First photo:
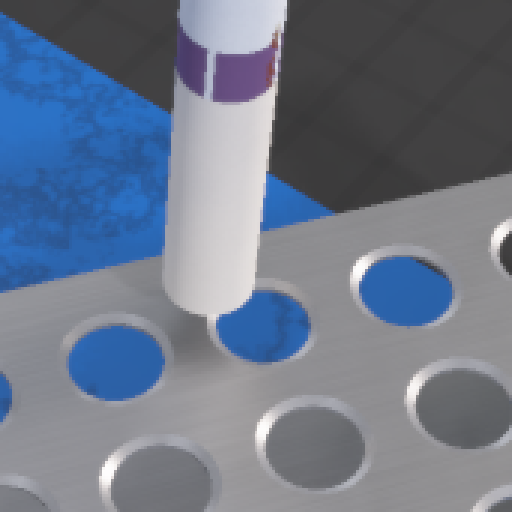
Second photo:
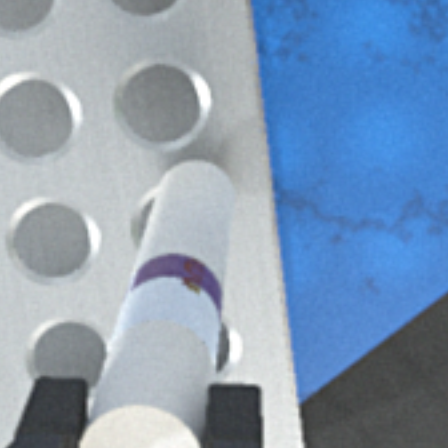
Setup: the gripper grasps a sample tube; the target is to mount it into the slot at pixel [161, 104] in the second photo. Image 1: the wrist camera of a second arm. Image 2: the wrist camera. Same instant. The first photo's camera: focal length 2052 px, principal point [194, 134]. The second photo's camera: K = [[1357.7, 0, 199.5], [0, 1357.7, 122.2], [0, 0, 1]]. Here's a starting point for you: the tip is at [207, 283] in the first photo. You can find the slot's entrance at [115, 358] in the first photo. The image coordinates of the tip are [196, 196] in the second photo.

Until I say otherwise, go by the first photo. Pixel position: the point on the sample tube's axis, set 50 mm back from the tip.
[226, 75]
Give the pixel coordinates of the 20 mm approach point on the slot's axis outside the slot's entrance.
[112, 282]
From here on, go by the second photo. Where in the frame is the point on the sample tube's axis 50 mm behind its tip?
[175, 293]
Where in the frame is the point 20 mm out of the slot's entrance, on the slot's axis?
[153, 127]
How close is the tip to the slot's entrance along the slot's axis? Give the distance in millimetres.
7 mm
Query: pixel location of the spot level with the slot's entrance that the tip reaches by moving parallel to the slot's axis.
[198, 186]
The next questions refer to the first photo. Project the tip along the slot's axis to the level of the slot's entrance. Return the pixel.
[207, 309]
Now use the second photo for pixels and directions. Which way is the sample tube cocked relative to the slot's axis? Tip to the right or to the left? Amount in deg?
right, 1°
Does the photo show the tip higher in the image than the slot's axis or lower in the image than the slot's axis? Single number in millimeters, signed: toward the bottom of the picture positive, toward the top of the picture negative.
17
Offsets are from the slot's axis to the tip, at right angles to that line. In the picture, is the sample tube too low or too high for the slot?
It's too low in the picture.
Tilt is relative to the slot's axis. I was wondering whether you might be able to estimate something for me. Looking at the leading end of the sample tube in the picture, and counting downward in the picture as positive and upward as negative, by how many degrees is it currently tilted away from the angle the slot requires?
-2°
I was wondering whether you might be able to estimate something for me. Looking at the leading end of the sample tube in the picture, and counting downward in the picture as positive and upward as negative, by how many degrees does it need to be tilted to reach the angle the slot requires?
+2°
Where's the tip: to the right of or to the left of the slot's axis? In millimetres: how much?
right, 7 mm
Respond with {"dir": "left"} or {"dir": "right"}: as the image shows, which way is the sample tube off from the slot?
{"dir": "right"}
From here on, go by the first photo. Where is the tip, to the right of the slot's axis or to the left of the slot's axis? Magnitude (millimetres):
right, 16 mm
